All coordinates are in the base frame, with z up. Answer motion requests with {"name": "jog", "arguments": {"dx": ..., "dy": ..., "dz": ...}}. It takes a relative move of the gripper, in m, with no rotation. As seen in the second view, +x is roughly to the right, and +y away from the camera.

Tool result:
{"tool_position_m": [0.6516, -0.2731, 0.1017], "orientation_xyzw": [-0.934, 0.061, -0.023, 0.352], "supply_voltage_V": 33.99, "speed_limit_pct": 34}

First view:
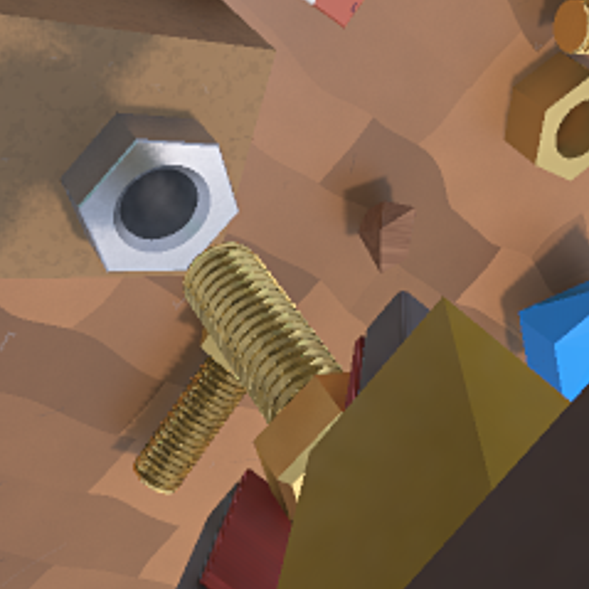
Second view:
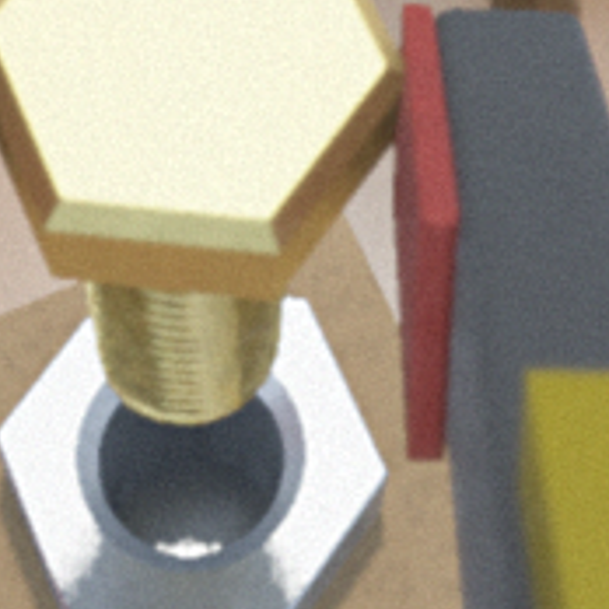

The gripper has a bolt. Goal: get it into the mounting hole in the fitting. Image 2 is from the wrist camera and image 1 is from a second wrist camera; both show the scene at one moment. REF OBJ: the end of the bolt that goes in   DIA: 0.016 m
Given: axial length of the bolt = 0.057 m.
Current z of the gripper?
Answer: 0.1017 m
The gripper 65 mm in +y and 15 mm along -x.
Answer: {"name": "jog", "arguments": {"dx": -0.0150, "dy": 0.0650, "dz": 0.0000}}
